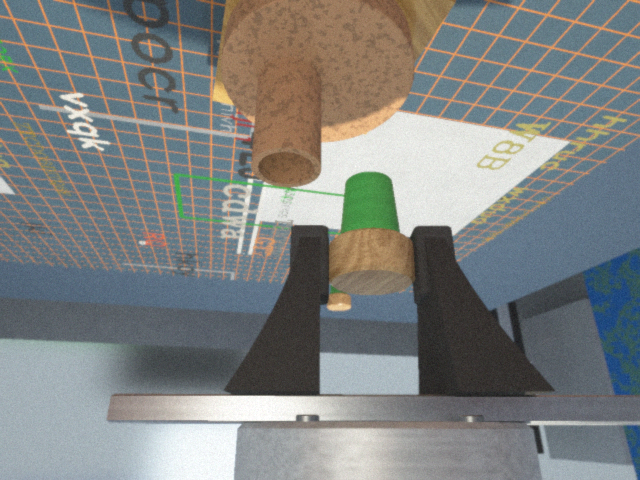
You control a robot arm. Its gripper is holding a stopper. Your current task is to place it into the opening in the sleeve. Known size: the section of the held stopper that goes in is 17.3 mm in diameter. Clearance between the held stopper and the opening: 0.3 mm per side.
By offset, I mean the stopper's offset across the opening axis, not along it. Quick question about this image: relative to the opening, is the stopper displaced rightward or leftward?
It's displaced rightward.
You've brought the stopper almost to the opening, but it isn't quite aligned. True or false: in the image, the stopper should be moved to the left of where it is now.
True
